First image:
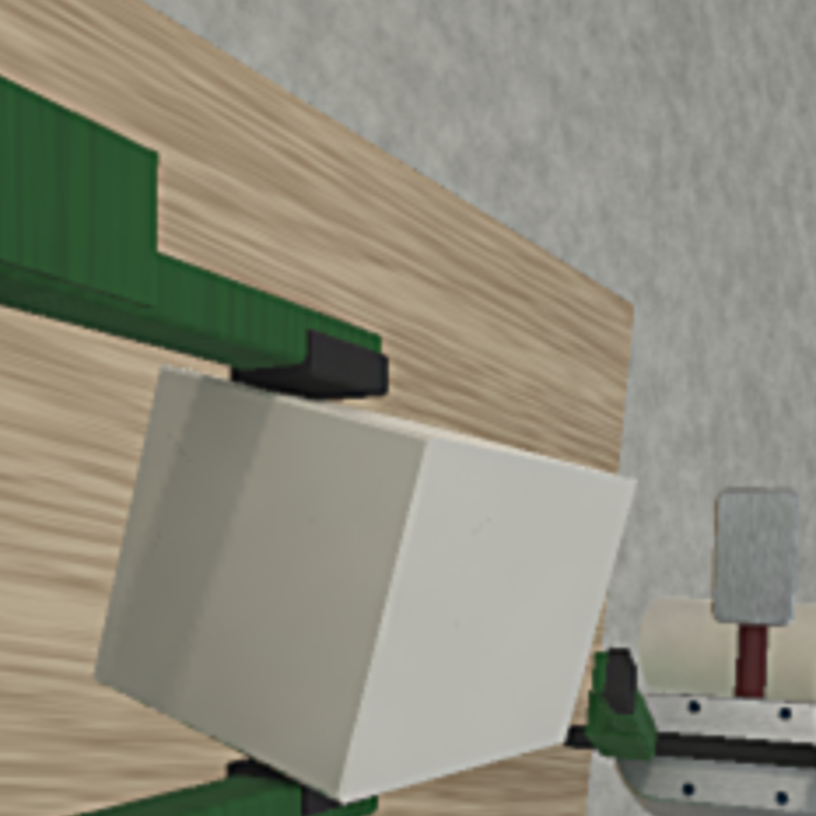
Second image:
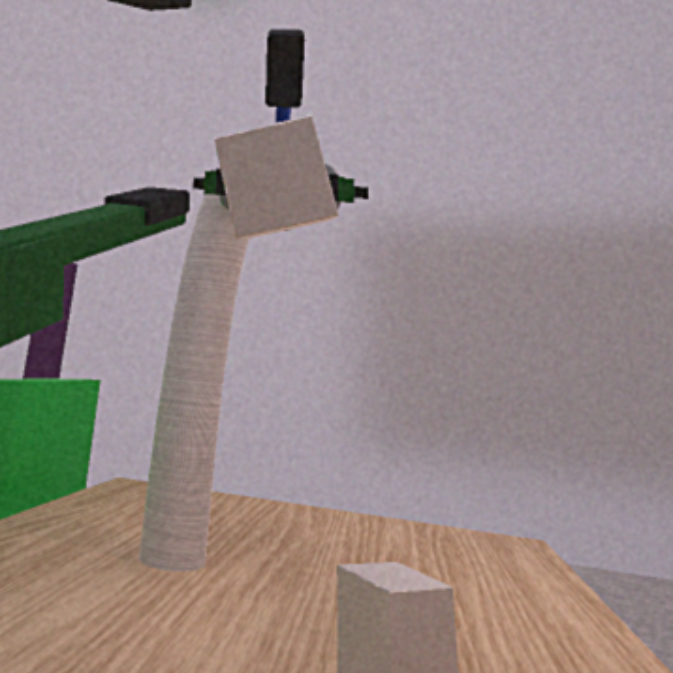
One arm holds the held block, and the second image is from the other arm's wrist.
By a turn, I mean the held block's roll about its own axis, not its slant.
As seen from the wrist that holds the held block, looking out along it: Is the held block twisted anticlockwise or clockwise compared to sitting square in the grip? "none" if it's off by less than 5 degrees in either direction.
Clockwise
